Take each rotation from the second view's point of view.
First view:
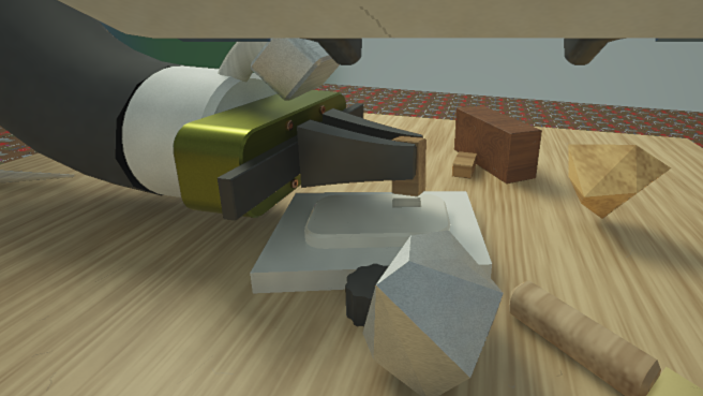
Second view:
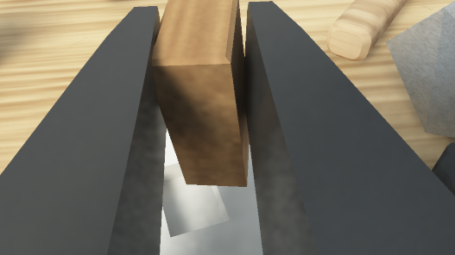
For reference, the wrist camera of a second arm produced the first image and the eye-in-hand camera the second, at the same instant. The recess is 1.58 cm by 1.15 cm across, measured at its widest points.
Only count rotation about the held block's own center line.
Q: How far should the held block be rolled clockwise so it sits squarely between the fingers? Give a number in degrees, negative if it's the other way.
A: -8
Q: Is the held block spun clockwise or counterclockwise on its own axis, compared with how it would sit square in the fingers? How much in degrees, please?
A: clockwise, 8°
